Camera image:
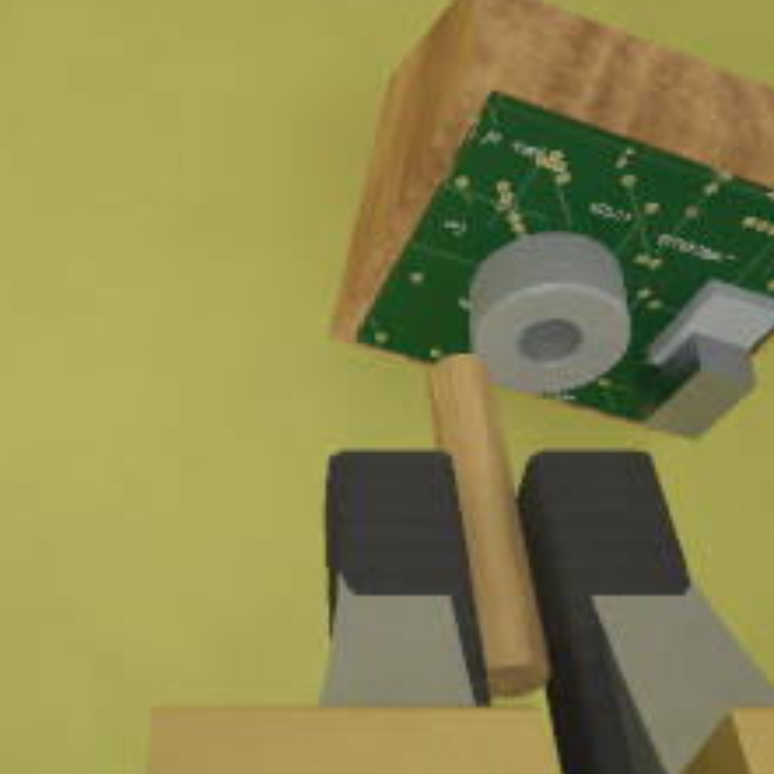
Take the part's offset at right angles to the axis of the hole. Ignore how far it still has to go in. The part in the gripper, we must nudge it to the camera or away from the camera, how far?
Away from the camera, 8 mm.
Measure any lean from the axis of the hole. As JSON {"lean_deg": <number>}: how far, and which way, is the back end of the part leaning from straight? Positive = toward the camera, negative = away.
{"lean_deg": 3}
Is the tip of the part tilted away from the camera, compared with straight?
Yes
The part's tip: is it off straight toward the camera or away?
Away, by 3°.
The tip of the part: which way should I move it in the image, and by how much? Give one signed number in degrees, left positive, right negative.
-5°
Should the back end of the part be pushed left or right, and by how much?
Left, 5°
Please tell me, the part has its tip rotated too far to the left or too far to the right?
Too far to the left.
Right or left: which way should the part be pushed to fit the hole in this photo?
It should be pushed to the right.
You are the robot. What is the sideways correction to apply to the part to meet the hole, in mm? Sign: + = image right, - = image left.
+8 mm
